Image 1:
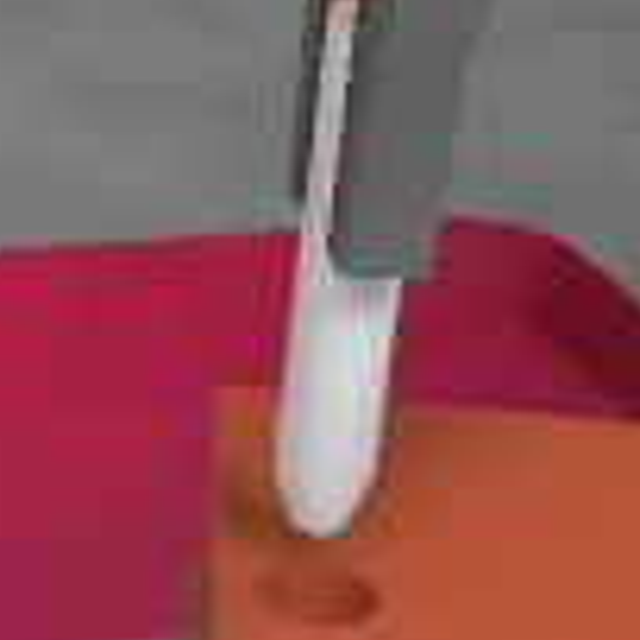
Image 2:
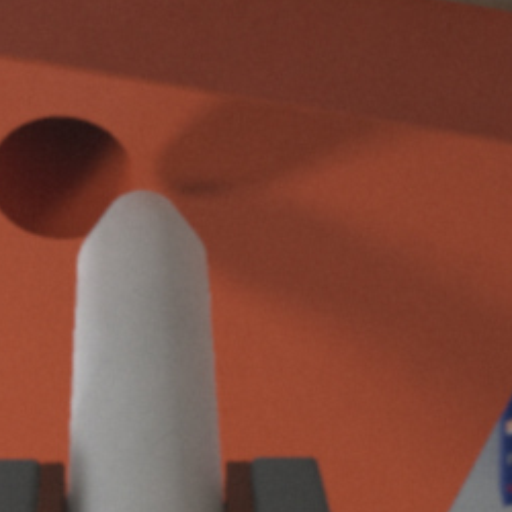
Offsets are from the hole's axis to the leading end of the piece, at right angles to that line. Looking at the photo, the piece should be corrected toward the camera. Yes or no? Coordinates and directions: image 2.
Yes

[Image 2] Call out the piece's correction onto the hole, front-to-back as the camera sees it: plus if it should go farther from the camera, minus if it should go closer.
-0.8 mm

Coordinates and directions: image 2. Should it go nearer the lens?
Yes

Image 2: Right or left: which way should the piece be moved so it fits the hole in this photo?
left
